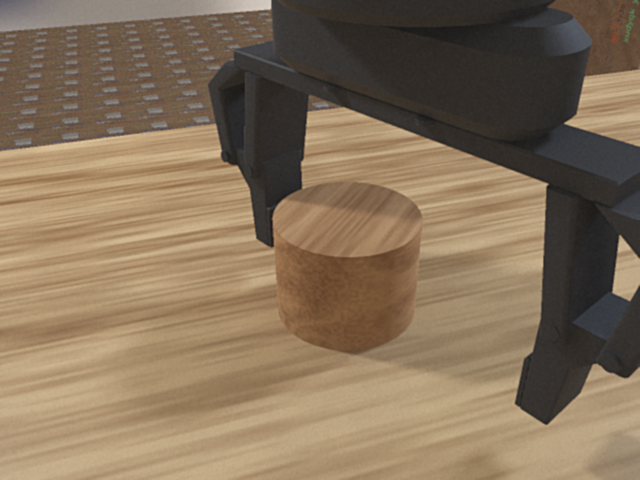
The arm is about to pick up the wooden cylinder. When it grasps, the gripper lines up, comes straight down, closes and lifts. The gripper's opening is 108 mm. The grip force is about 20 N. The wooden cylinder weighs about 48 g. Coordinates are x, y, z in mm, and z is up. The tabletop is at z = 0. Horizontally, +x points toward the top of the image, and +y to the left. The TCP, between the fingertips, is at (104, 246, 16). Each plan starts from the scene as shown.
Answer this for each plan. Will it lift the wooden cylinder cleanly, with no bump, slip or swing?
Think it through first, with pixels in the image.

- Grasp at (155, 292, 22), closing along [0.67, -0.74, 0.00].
Open fingertips: (146, 265) and (361, 172)
Their height above the table: 22 mm
Way in: clear.
Between the pads: nothing. They close 9 mm to the side of it.
Answer: No

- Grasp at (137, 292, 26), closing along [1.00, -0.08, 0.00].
Open fingertips: (233, 321) and (280, 165)
Their height above the table: 26 mm
Way in: clear.
The fingers overlap it by 13 mm from their tips.
They only catch its edge, so the first finger pushes it aside.
Answer: No

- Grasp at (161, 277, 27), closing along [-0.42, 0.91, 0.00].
Open fingertips: (172, 225) and (418, 169)
Their height above the table: 27 mm
Way in: clear.
Between the pads: nothing. They close 6 mm to the side of it.
Answer: No
